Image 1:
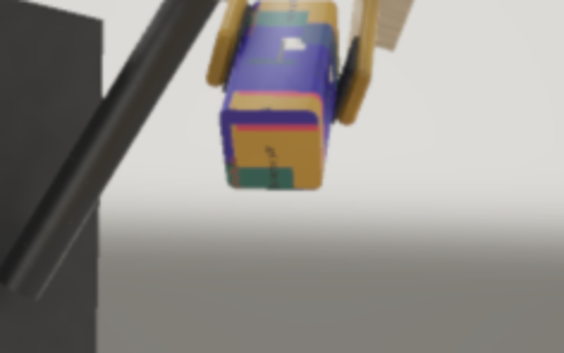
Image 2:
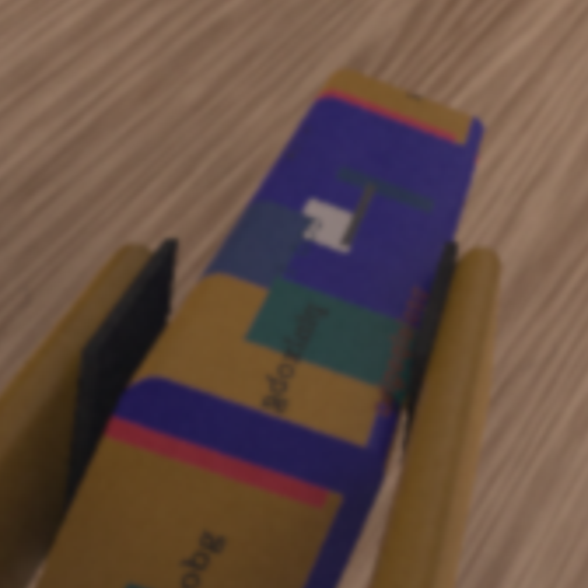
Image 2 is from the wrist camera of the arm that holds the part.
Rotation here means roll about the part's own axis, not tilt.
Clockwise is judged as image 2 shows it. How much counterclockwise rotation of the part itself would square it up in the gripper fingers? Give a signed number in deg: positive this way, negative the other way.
19

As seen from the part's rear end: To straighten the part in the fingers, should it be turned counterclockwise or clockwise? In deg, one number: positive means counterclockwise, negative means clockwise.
19

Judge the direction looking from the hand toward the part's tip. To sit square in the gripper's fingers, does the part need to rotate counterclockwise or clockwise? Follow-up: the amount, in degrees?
Counterclockwise, 19°
